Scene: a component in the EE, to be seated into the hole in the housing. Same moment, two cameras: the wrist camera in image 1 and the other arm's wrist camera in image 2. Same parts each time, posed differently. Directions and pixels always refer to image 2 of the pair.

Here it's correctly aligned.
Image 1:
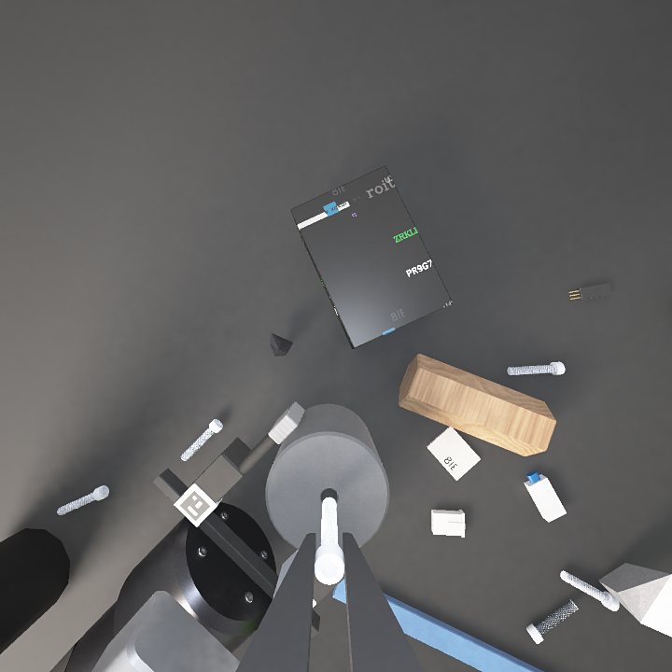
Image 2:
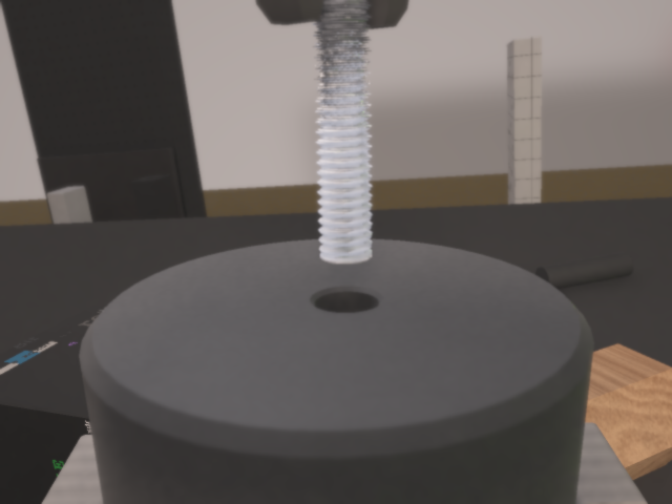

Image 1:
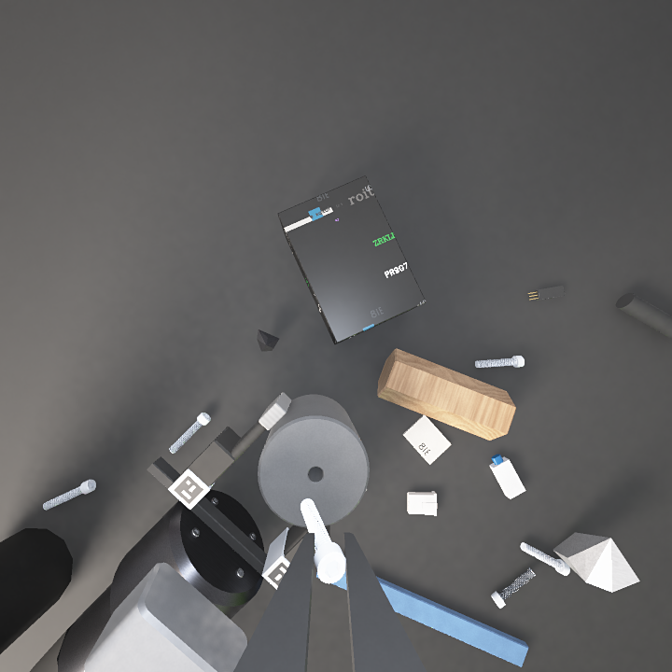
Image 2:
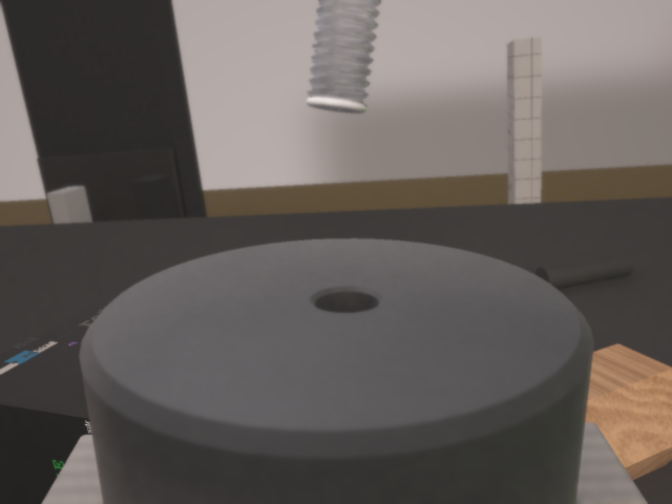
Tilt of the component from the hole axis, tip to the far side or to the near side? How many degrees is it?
Near side, 8.8°
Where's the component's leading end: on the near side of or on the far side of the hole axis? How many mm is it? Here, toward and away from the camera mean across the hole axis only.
Near side, 5 mm
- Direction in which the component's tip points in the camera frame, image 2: [-0.13, 0.98, 0.13]
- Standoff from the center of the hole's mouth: 21 mm

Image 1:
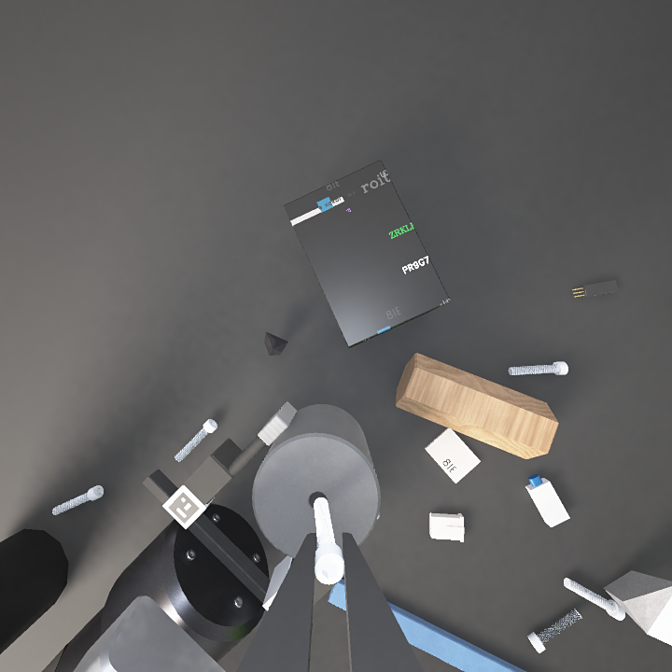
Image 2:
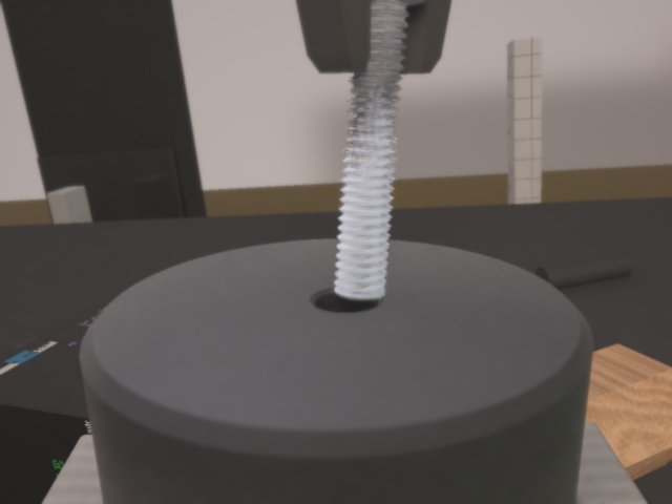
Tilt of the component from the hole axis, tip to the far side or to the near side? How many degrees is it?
Near side, 4.8°
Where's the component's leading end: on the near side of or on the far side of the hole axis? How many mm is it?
0 mm
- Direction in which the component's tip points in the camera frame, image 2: [-0.06, 0.98, 0.20]
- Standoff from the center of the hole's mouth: 0 mm

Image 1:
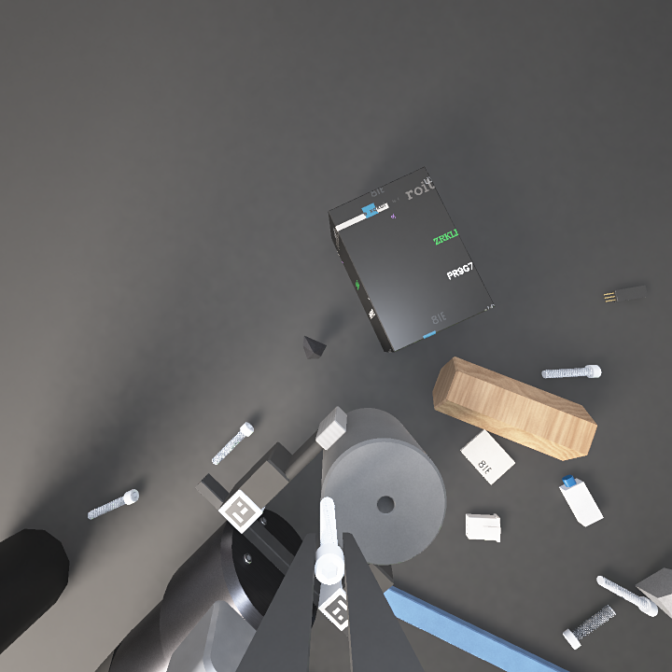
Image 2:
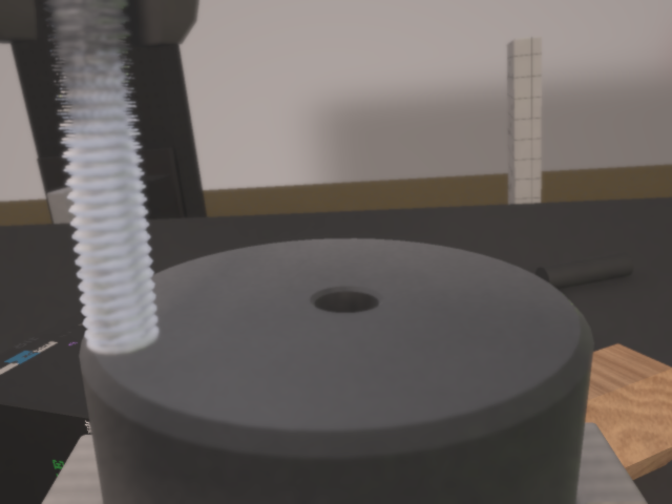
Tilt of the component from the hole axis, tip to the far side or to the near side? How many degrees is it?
Near side, 0.9°
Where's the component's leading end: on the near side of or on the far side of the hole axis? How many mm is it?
Near side, 13 mm
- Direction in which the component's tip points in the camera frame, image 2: [0.00, 0.96, 0.26]
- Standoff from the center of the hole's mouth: 3 mm

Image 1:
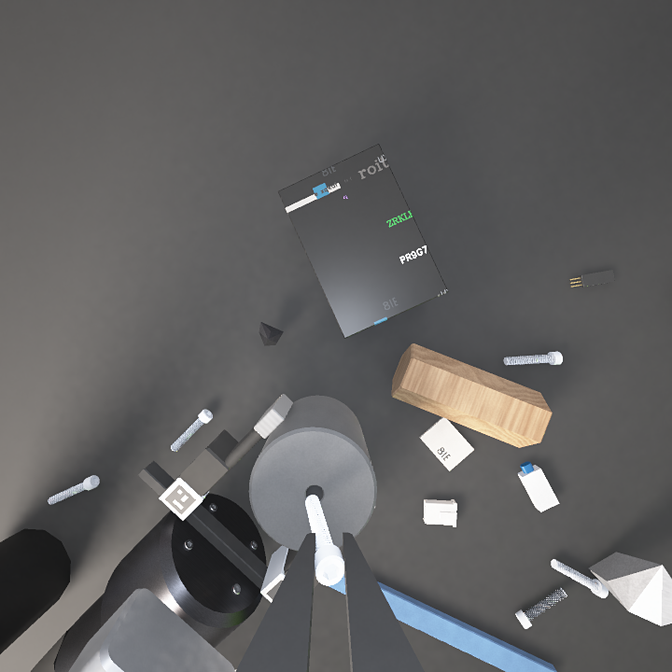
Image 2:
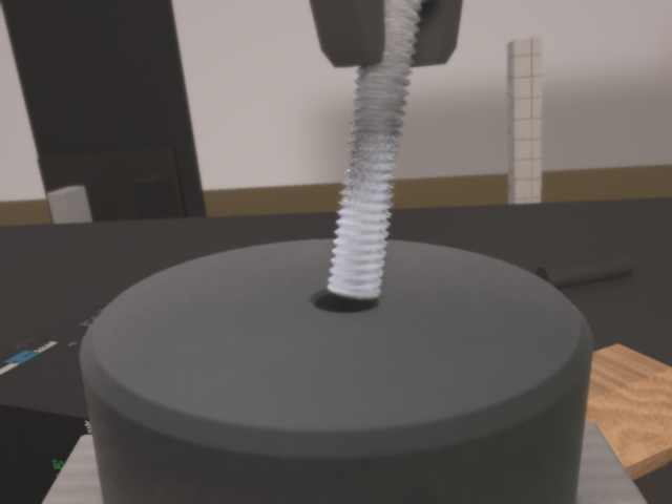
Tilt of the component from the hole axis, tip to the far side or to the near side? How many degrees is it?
Near side, 8.3°
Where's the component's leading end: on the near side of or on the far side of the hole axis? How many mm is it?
Near side, 2 mm
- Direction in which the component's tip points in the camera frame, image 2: [-0.13, 0.98, 0.14]
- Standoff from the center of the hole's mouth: 2 mm
